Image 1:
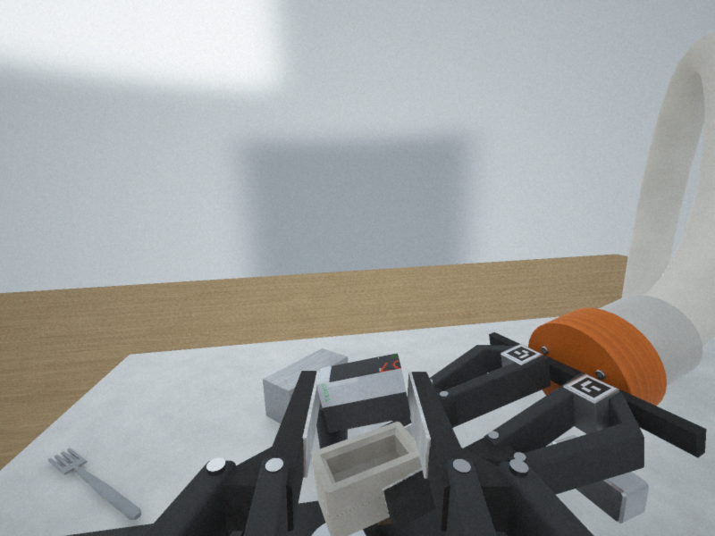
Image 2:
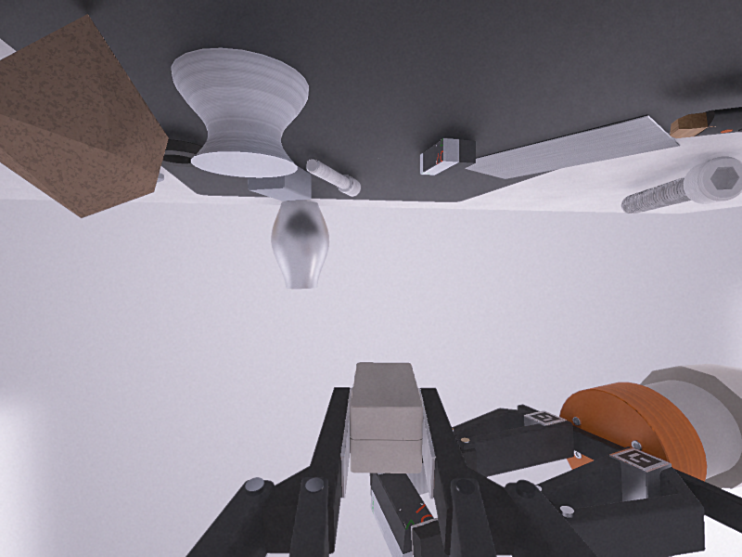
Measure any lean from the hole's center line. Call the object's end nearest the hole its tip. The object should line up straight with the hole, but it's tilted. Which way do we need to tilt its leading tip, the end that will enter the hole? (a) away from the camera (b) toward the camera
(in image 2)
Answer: a
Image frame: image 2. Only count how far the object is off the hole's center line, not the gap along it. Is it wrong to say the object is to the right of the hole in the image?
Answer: No
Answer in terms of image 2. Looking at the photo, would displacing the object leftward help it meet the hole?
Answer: Yes
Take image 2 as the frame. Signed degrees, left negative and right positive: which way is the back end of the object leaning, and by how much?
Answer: -3°
